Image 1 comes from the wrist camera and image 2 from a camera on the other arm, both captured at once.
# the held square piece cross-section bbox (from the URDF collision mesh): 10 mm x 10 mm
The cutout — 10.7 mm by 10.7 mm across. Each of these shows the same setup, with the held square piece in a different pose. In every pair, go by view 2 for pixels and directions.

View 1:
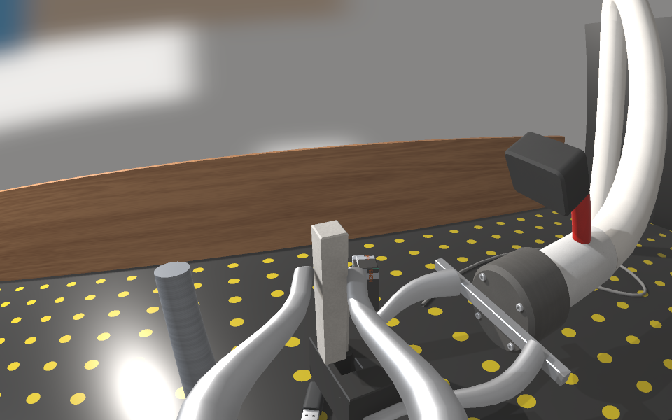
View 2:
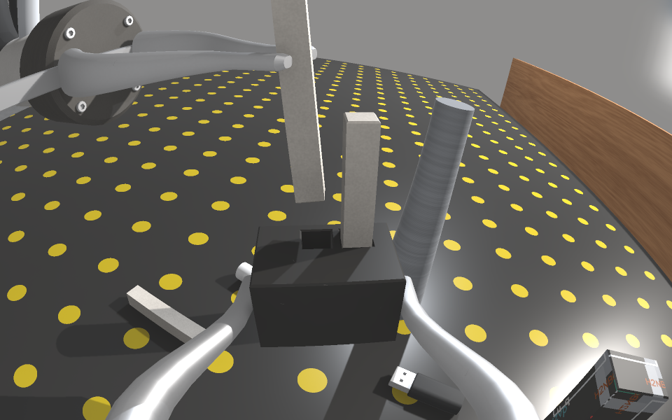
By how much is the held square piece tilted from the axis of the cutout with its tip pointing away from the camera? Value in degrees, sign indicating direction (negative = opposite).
-3
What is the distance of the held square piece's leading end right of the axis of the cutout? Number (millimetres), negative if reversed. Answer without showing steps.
-1.7
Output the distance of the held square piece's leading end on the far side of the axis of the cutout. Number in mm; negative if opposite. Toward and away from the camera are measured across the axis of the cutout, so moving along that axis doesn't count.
9.0
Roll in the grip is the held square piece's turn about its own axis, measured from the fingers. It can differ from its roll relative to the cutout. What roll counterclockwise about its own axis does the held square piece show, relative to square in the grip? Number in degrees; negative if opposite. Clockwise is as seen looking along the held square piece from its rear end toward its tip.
23

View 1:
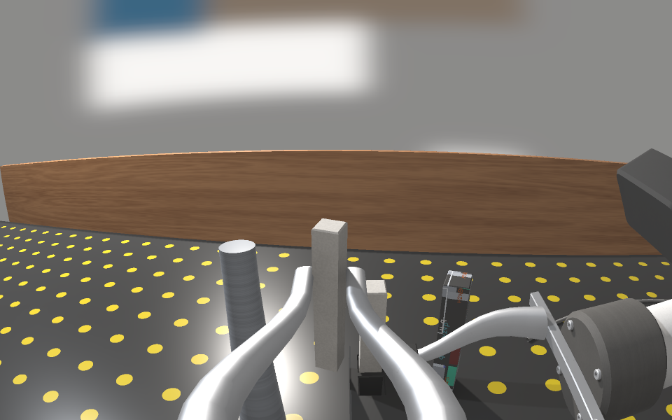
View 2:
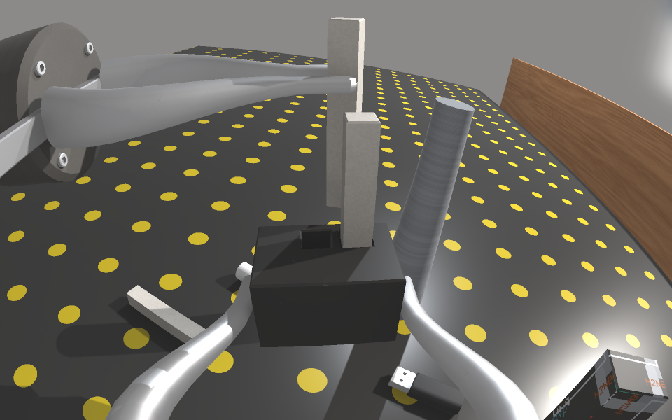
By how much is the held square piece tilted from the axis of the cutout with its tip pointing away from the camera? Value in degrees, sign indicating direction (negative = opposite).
2
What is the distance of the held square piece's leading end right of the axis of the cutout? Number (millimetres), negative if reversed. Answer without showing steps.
9.3
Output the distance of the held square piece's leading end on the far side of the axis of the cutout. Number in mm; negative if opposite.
18.9
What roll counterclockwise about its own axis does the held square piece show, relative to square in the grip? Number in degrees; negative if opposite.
-19

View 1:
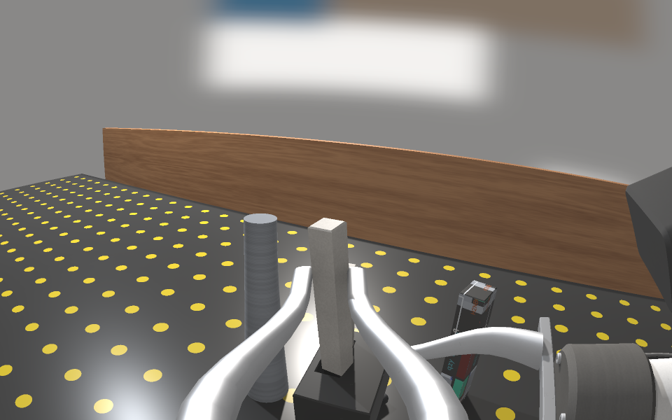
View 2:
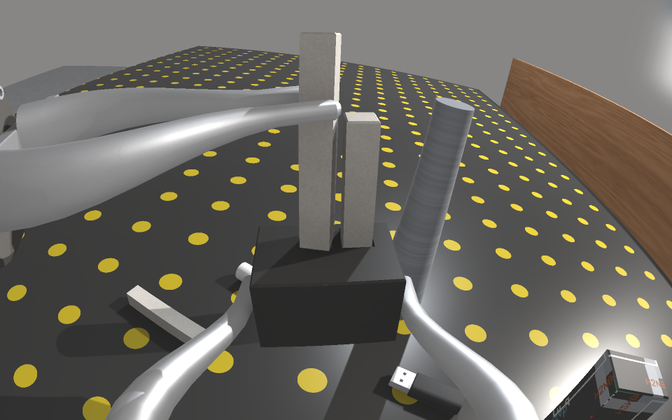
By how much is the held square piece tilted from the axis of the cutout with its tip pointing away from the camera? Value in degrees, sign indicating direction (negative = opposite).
-4
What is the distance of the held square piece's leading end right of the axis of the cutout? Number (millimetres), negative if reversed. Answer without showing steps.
0.1
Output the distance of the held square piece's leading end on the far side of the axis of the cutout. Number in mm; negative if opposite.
-3.1
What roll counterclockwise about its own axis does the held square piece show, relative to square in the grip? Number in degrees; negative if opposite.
-31

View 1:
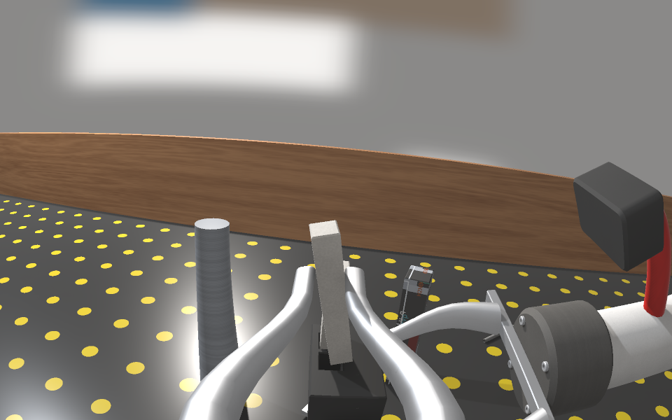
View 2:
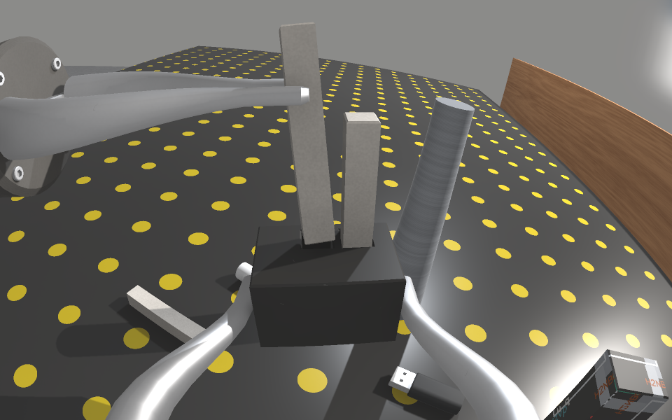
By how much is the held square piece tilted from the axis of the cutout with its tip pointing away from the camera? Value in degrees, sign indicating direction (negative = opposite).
-10
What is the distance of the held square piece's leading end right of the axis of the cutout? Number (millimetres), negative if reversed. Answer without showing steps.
0.6
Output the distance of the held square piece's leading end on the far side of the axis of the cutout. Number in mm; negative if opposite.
-3.9
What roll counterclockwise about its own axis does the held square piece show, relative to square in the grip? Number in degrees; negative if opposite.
9

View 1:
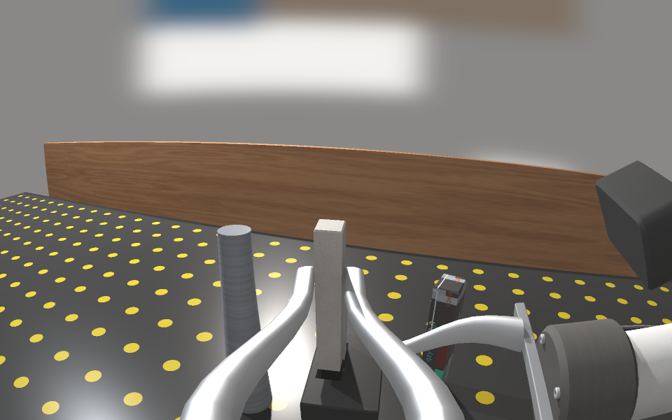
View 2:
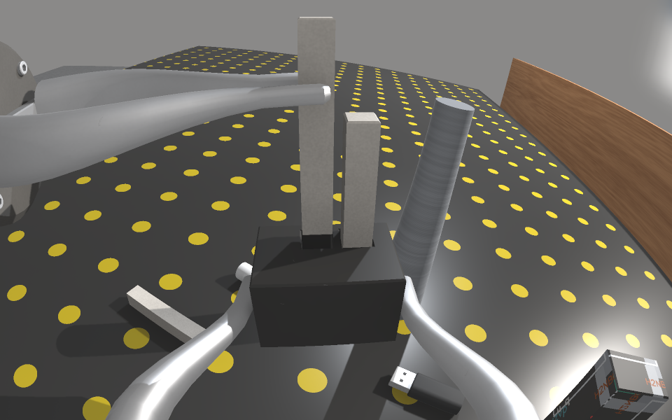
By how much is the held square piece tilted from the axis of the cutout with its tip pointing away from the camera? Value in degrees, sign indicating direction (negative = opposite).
0
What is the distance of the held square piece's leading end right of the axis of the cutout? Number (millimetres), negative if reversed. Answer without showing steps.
0.2
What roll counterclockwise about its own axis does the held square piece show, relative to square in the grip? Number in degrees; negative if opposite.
-8
